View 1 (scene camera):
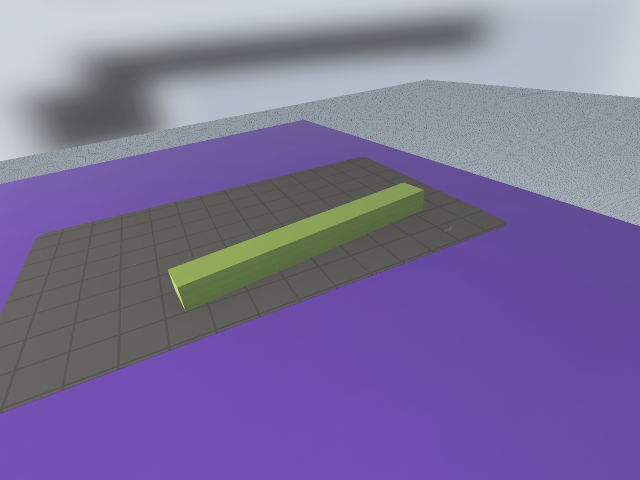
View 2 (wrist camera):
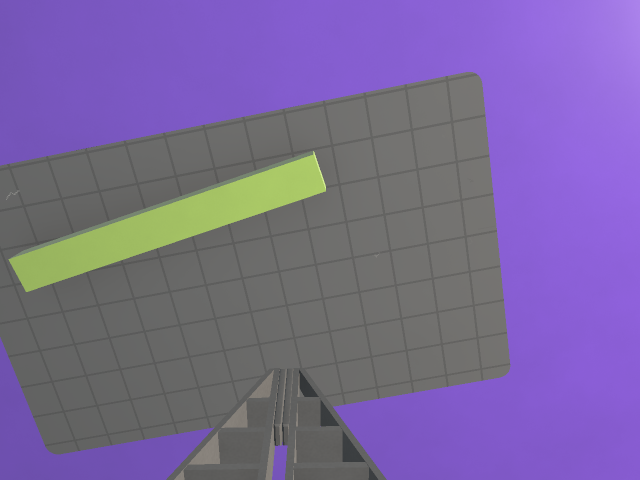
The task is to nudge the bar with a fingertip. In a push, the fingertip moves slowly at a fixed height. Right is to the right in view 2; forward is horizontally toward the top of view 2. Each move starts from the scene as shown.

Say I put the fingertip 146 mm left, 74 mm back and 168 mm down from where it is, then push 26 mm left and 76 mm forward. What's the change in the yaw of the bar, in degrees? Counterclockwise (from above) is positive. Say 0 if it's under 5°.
-17

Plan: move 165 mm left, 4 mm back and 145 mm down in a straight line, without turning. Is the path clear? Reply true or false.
true

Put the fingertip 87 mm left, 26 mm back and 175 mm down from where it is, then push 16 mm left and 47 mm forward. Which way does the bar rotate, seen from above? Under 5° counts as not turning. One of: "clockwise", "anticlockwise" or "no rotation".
clockwise

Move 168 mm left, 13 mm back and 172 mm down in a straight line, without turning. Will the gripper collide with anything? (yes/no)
yes

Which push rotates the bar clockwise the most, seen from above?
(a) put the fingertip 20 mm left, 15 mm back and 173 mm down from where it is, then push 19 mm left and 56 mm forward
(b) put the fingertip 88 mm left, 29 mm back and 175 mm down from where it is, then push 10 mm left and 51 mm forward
(b)

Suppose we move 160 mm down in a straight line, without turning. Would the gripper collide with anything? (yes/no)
no

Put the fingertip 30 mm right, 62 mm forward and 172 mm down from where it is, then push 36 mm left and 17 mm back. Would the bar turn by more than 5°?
No

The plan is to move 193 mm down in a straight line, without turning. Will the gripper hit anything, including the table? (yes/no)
yes

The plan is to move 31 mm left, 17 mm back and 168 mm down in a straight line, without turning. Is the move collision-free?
Yes.
